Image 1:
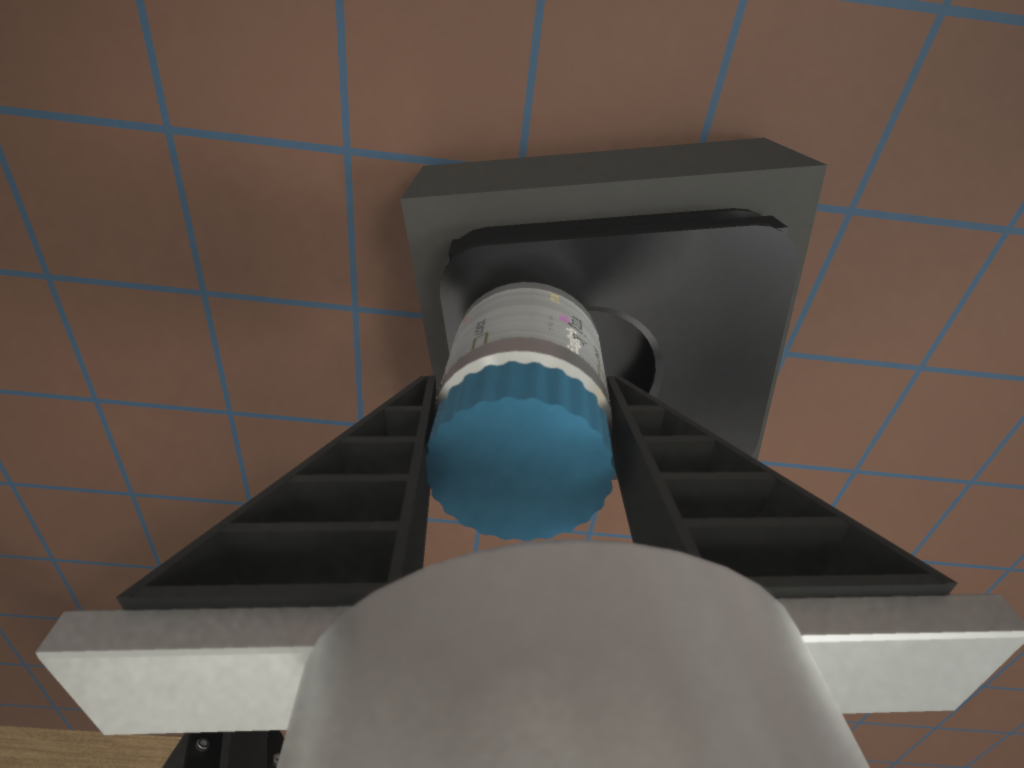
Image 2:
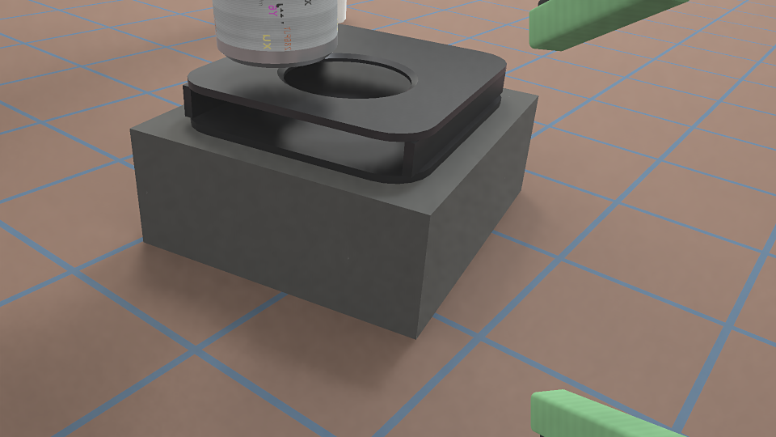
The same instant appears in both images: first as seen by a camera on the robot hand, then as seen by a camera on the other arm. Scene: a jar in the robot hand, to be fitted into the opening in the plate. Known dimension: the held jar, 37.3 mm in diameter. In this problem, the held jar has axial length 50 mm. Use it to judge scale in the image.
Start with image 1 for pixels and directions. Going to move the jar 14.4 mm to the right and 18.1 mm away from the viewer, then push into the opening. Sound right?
Not yet. Swing the jar's tail end 3° to the right, pivoting on its leading end. Then make that move, and push it straight in.
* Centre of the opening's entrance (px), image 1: [583, 378]
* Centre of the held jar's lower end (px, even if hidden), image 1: [527, 345]
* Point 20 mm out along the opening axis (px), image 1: [591, 419]
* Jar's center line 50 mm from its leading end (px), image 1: [518, 475]
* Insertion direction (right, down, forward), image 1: [0.01, -0.55, 0.83]
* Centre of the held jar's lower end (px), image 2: [278, 49]
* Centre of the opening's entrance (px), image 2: [348, 74]
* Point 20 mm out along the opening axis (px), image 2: [350, 12]
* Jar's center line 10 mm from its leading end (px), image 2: [276, 17]
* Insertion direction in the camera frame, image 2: [-0.07, 0.87, 0.49]
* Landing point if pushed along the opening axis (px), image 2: [278, 76]
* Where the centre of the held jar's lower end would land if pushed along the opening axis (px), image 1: [526, 330]
